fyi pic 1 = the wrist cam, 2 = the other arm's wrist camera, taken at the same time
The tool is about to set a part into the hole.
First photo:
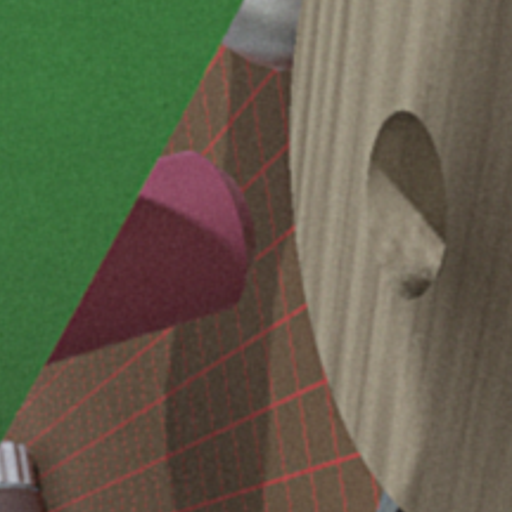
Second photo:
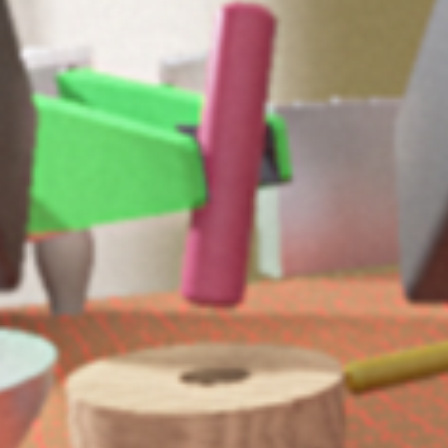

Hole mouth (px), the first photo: (404, 205)
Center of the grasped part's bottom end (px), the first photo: (227, 225)
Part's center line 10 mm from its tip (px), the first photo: (114, 258)
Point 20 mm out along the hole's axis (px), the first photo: (163, 231)
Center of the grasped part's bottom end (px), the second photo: (211, 307)
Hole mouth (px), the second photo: (214, 376)
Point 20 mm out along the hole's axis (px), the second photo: (209, 281)
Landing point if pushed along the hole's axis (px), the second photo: (215, 377)
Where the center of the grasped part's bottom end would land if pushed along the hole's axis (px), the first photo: (403, 206)
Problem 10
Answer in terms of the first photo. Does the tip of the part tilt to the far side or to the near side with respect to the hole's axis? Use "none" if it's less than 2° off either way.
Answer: Far side
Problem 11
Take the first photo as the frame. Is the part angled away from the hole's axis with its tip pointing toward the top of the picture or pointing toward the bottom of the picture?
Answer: Up
